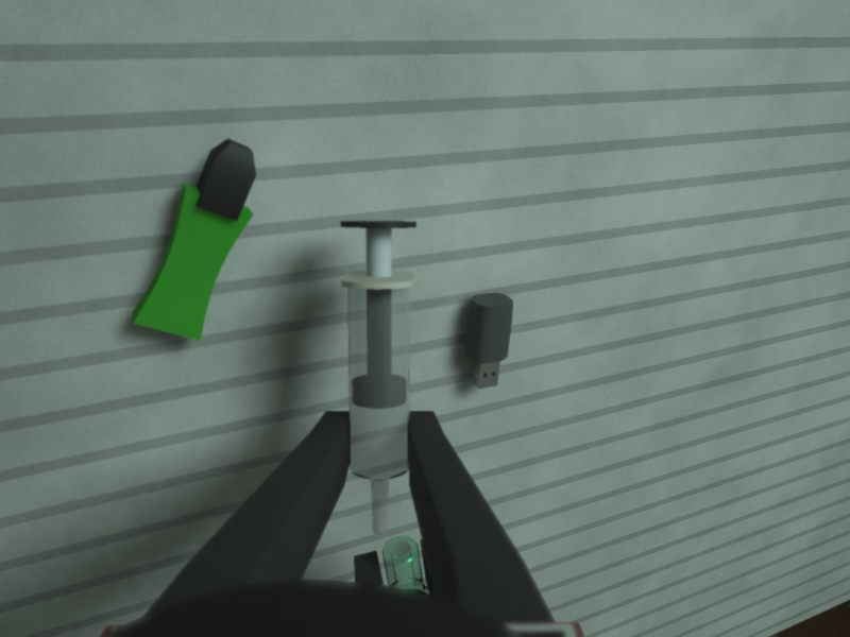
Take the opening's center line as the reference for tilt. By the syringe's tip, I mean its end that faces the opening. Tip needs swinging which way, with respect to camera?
Away from the camera.
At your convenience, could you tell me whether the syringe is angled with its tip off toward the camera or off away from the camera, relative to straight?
Toward
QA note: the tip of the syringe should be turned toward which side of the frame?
Right
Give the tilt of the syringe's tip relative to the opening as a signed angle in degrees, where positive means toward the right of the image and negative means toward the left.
-9°
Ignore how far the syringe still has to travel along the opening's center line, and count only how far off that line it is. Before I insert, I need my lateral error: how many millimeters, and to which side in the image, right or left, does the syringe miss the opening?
5 mm, left
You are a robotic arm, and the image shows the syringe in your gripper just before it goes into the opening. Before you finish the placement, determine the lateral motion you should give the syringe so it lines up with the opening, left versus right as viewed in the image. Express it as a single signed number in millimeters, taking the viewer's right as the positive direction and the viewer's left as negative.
+5 mm
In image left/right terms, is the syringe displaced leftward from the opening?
Yes
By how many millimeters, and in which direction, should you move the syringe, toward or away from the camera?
2 mm toward the camera
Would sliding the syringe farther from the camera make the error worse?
Yes
